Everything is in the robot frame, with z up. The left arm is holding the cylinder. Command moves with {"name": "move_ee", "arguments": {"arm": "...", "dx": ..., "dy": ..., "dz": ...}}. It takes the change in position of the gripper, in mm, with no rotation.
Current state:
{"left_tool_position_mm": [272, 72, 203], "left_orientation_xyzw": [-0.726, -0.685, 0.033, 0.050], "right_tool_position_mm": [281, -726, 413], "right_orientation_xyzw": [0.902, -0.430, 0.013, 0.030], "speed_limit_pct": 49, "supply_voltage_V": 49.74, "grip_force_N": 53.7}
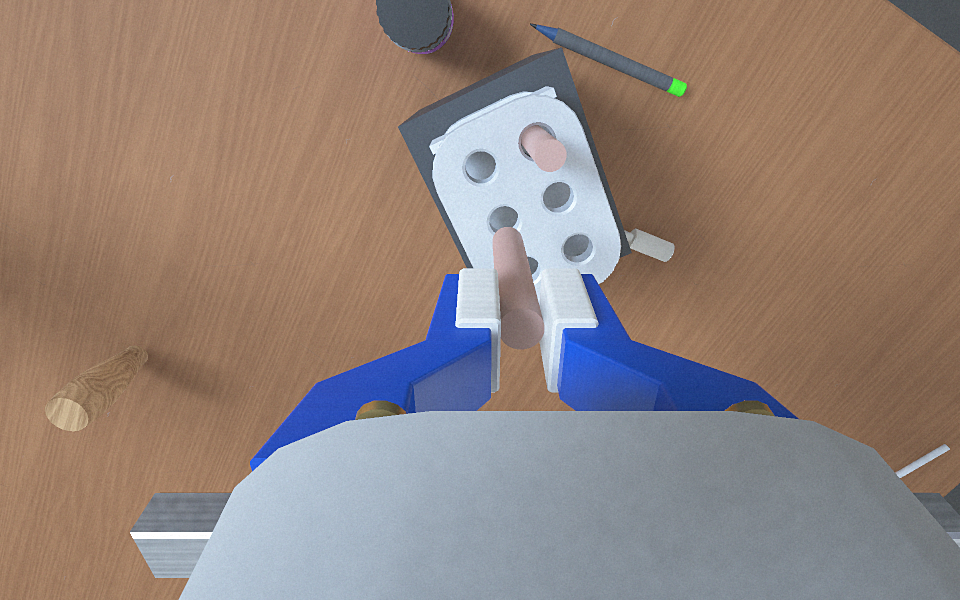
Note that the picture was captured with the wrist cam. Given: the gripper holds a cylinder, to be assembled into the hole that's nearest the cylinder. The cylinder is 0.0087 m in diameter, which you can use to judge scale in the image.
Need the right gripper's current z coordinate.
413 mm

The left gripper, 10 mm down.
{"name": "move_ee", "arguments": {"arm": "left", "dx": 0, "dy": 0, "dz": -10}}
